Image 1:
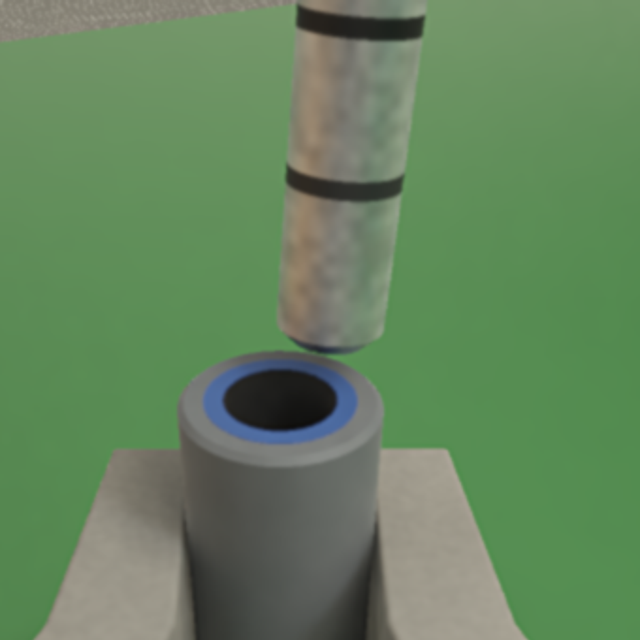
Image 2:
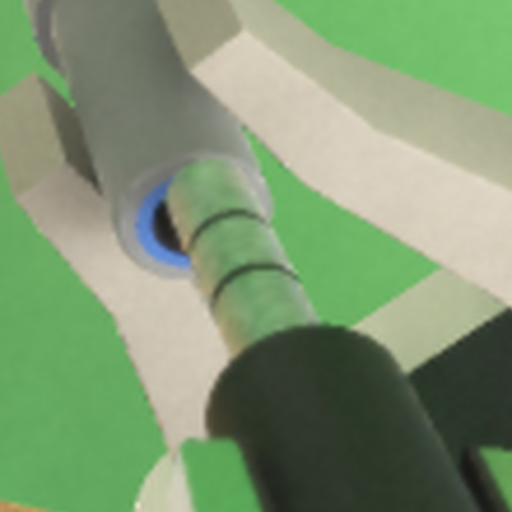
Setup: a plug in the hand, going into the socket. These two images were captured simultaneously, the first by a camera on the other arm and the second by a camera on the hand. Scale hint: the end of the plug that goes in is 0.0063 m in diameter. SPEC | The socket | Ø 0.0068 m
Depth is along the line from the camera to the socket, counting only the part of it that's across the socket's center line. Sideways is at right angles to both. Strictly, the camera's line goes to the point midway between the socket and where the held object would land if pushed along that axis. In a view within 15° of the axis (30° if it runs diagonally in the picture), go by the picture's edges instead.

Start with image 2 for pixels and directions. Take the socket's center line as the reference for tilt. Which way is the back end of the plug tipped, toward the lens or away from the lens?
Toward the lens

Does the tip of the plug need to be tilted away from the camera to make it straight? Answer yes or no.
no

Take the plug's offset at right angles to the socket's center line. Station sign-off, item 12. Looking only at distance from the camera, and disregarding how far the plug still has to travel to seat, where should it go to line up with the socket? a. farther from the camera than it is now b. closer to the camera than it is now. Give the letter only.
a

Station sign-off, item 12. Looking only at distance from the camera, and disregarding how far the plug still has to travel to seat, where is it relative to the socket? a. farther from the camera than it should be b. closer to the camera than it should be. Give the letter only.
b

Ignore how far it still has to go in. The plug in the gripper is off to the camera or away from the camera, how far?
To the camera, 4 mm.

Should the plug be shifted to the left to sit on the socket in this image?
Yes
